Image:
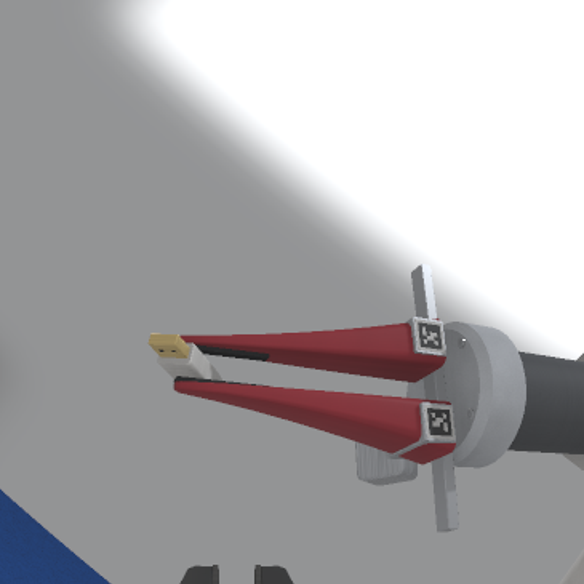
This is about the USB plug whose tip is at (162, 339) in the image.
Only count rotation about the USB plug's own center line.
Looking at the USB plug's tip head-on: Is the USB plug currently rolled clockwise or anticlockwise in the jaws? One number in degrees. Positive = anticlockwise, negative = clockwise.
-11

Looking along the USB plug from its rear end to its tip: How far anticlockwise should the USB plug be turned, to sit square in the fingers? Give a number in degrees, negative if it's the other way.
-11

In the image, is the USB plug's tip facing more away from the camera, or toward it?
toward

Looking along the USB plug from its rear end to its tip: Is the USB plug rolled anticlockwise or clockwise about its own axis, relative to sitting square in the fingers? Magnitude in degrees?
11° anticlockwise
